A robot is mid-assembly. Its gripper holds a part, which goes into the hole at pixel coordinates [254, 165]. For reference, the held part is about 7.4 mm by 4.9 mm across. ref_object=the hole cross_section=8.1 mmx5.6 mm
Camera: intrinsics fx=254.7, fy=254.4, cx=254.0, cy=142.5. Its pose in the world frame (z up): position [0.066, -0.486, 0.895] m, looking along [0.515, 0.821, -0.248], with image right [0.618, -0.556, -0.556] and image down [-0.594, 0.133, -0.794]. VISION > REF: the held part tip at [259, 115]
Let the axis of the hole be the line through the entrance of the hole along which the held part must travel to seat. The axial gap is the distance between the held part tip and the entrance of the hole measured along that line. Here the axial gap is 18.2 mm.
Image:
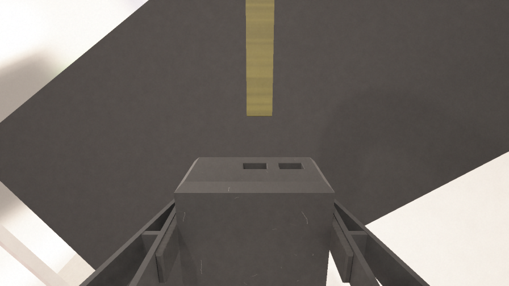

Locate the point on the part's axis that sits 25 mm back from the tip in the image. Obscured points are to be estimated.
[259, 24]
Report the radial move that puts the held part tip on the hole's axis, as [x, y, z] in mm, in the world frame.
[2.3, 4.2, 0.6]
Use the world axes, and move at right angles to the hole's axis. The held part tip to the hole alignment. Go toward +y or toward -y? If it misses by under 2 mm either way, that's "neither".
+y
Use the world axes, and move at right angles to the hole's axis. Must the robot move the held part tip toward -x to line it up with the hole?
No
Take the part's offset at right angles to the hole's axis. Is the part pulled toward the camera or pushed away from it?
pulled
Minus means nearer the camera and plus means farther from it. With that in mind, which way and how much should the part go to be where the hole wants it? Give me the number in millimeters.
+5 mm
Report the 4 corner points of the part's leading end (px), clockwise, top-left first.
[246, 113], [270, 113], [272, 116], [246, 116]
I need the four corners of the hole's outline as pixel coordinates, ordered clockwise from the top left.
[243, 162], [266, 162], [267, 168], [242, 168]
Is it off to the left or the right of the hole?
right
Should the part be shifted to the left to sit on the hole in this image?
Yes
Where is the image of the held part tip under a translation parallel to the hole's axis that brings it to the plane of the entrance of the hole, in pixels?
[258, 171]
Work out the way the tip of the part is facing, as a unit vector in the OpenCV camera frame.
[0.00, 0.96, 0.28]
